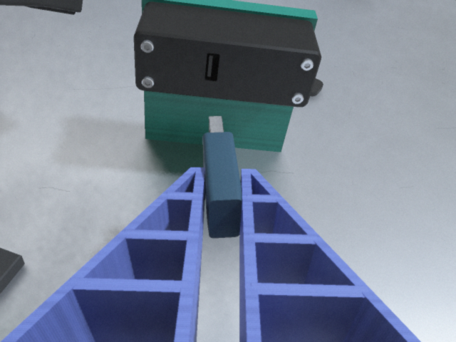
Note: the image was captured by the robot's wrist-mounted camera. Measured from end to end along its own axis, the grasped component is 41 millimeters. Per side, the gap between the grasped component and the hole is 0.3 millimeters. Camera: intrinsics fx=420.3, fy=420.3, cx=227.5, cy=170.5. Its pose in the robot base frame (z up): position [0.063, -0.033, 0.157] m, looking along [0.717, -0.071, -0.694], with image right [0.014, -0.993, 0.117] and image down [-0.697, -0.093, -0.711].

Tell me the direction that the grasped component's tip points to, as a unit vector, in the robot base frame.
[0.99, 0.10, -0.02]
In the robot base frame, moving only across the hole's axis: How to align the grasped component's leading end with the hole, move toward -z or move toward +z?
+z
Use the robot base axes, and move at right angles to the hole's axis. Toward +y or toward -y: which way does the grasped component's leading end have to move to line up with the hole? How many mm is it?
2.8 mm +y
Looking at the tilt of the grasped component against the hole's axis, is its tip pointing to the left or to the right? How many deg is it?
6 degrees left
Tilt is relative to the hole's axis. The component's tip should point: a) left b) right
b
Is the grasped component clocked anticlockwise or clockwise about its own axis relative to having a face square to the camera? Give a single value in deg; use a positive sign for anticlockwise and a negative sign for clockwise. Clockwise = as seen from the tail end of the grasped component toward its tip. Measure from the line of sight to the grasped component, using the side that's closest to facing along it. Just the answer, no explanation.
-6
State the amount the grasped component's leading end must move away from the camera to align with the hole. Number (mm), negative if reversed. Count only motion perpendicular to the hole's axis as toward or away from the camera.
-3.5
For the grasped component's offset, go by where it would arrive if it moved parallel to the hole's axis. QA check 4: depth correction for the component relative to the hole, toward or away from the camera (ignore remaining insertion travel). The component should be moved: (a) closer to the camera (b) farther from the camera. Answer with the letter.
a
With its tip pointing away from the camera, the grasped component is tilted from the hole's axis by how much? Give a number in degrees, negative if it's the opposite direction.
1
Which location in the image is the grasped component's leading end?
[215, 129]
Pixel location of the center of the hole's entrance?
[212, 67]
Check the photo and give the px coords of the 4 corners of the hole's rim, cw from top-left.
[207, 52], [220, 54], [216, 81], [204, 80]
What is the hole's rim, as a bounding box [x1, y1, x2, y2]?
[204, 52, 220, 81]
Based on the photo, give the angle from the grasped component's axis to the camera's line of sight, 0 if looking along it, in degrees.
38
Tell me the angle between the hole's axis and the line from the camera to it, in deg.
31
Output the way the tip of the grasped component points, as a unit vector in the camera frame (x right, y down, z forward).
[-0.09, -0.69, 0.72]
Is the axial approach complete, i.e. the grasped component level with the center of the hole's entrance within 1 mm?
No
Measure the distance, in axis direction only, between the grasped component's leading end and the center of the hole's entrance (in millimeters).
35.9
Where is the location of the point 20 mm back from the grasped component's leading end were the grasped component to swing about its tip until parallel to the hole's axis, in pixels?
[212, 168]
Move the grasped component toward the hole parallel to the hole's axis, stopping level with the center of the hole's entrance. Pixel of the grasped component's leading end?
[218, 75]
